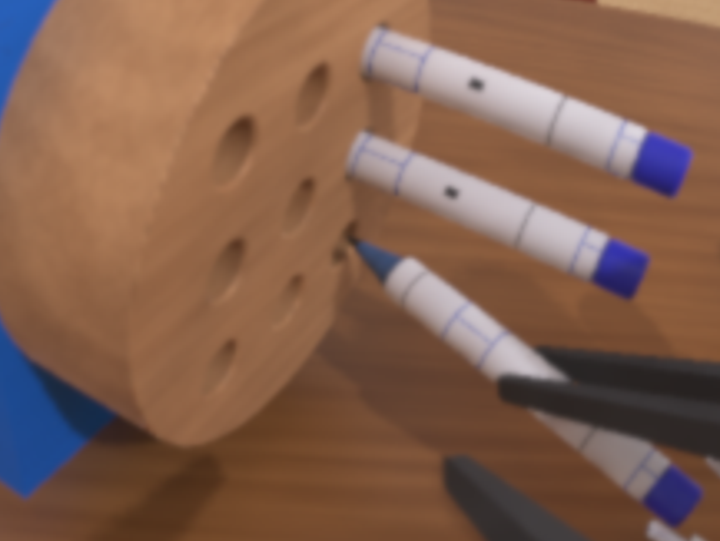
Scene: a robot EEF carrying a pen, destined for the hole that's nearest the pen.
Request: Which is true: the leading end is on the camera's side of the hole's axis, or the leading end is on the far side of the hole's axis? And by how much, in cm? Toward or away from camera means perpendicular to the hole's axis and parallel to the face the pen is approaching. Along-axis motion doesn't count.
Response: Can't tell exactly from this view: probably between 0.70 cm to the camera's side and 0.40 cm to the far side. I'd look again from closer, or from another side.
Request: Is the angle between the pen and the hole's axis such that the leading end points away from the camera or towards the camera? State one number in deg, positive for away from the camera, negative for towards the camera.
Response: 7
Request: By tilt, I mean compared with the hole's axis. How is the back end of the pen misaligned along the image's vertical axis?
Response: Tilted down
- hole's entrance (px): (345, 245)
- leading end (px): (347, 237)
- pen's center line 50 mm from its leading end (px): (511, 365)
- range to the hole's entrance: 21.5 cm
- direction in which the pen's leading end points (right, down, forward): [-0.65, -0.58, 0.49]
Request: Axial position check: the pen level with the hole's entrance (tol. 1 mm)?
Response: yes
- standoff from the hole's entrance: 0.03 cm
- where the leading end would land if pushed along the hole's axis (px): (346, 236)
